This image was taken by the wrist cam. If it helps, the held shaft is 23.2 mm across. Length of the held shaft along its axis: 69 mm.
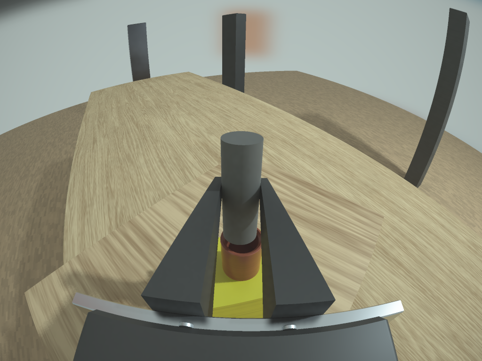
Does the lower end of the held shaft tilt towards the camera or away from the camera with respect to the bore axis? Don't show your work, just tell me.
towards
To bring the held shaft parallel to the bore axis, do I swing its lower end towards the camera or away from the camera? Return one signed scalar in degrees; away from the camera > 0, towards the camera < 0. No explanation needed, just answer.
7
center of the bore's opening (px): (242,238)
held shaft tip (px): (239,233)
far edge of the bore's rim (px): (242,225)
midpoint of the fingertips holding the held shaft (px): (241,181)
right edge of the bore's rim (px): (258,238)
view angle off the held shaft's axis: 47°
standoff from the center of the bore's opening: 4.4 mm
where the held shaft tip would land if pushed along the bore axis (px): (239,237)
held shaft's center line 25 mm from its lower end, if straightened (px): (240,207)
